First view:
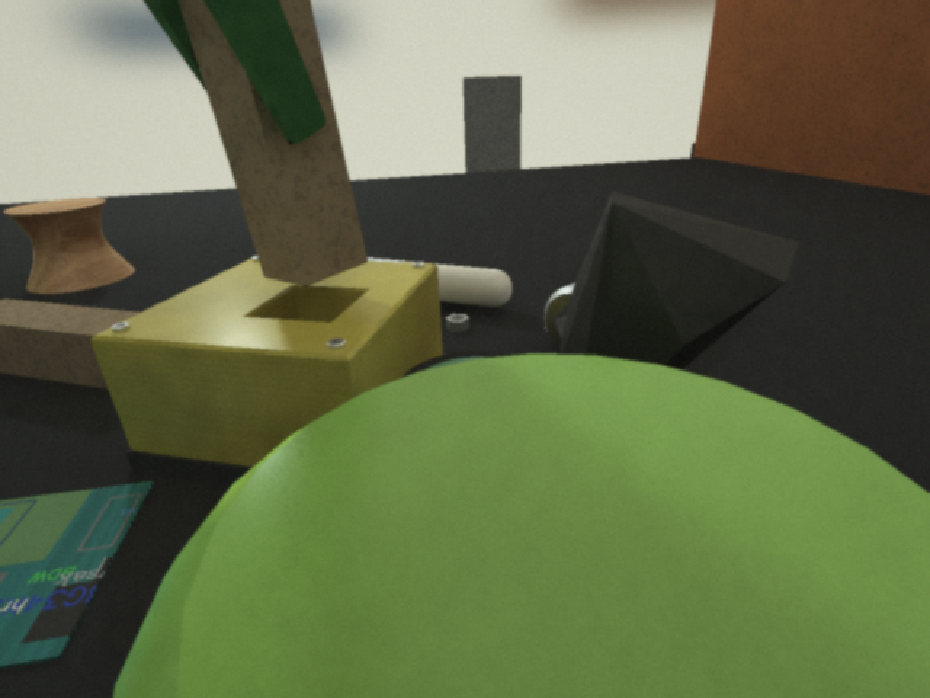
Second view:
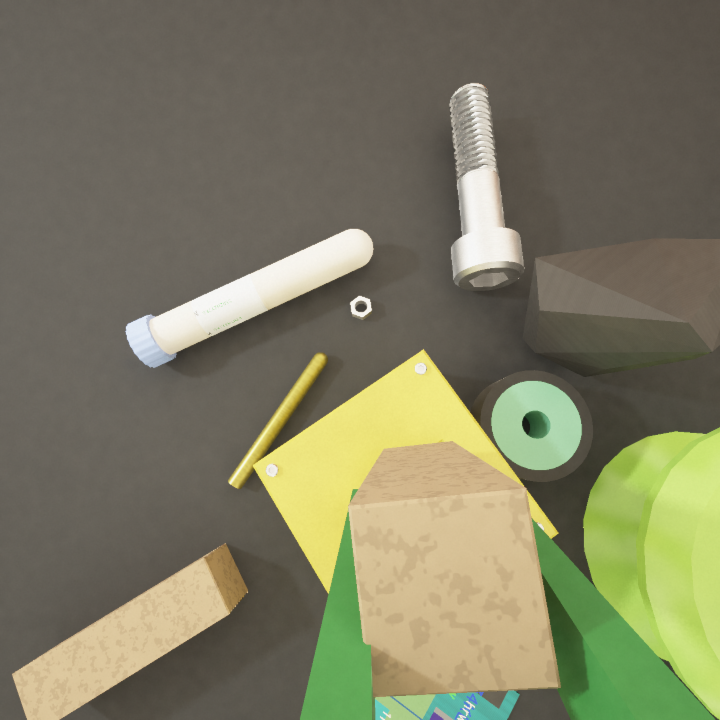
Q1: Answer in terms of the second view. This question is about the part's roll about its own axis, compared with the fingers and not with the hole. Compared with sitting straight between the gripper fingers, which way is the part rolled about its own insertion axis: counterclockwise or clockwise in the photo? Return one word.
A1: counterclockwise
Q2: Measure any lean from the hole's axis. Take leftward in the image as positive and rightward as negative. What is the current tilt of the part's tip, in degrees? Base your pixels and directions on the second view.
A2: -4°
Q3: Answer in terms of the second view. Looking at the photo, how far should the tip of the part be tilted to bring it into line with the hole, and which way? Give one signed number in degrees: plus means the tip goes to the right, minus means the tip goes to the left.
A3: -4°
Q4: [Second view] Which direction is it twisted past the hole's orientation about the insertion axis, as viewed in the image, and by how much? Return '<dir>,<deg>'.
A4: clockwise,27
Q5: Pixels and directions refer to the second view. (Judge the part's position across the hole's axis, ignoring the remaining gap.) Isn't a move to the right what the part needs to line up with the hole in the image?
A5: Yes
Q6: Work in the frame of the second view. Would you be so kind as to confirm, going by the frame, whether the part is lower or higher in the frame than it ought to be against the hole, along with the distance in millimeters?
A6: Higher, 6.0 mm
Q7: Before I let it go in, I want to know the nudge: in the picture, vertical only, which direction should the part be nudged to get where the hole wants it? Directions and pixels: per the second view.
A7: Down
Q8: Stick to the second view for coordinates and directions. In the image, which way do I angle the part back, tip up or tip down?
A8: Tip down
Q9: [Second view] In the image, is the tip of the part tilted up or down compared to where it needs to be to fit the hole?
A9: up
